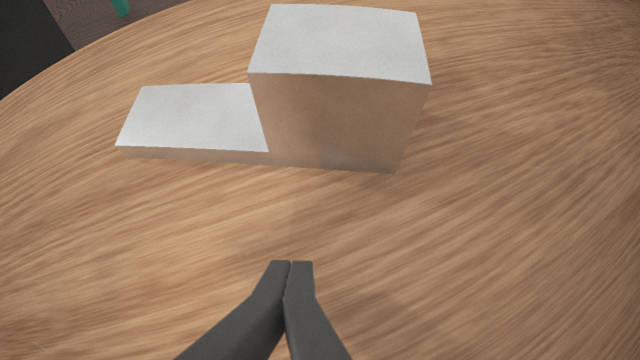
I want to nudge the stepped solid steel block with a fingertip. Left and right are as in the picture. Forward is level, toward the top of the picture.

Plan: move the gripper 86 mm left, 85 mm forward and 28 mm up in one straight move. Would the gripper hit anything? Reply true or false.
false

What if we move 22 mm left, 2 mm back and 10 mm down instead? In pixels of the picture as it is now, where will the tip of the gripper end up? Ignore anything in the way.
(242, 285)
